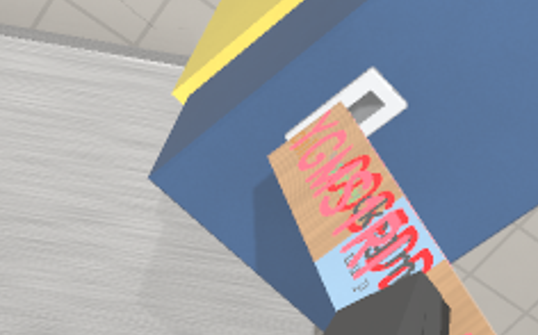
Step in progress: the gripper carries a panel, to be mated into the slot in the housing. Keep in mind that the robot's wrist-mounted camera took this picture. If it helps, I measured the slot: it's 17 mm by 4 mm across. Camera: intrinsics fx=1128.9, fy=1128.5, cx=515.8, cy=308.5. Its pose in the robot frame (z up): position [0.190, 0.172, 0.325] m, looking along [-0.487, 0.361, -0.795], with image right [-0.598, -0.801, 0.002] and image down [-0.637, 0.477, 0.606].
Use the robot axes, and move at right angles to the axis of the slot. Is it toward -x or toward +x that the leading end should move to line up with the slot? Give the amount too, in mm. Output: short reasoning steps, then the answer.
Move to the right ≈ 5.7 mm, along [-0.83, -0.56, 0.00]
Move away from the viewer ≈ 3.8 mm, along [-0.56, 0.83, 0.00]
x: 5.7 × -0.83 + 3.8 × -0.56 = -6.9 mm
So: 6.9 mm -x
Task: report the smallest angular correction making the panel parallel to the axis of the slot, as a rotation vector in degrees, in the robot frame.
[-20, 7, 0]
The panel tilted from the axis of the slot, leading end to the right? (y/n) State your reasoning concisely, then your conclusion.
Leading end at [309, 134]
50 mm back along its center line: [377, 260]
If it were straight, that would be at [257, 306]
The difference has a component of 102.8 px to the right
At about 7.26 px/mm, that's 102.8 / 7.26 = 14.2 mm
Its back end leans asin(14.2 / 50) = 16° that way, so its leading end points to the left
So: no
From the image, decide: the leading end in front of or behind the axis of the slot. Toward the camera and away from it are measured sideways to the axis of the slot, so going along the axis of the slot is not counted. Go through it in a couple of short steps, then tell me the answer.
Leading end at [309, 134], slot at [345, 122]
Gap along the axis ≈ 14.6 mm
Pushed straight in, it lands at [320, 96]
Its miss has a component of 18.1 px toward the viewer
Scale that way ≈ 4.72 px/mm
Offset = 18.1 / 4.72 = 3.8 mm
So: in front
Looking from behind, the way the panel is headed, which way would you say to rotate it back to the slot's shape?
Counterclockwise.
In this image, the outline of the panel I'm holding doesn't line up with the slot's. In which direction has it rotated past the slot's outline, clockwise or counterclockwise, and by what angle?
Clockwise, 8°.
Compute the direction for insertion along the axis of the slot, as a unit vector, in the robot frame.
[0.00, 0.00, -1.00]
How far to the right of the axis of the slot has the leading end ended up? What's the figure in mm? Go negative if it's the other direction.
-5.7
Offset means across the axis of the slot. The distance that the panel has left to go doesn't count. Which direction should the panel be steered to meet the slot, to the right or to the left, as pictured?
It should be steered to the right.
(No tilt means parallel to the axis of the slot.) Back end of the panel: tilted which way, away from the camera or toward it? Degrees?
Toward the camera, 13°
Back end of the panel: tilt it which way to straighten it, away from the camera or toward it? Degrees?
Away from the camera, 13°
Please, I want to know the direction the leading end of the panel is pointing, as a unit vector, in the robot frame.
[0.11, 0.34, -0.93]
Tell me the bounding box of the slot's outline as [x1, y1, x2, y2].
[305, 89, 385, 154]
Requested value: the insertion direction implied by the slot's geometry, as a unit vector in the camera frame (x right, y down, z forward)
[0.00, -0.61, 0.80]
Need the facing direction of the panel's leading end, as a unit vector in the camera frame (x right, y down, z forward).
[-0.34, -0.48, 0.81]
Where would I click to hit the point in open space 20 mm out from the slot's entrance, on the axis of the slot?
[331, 177]
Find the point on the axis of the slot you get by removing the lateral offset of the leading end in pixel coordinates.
[335, 161]
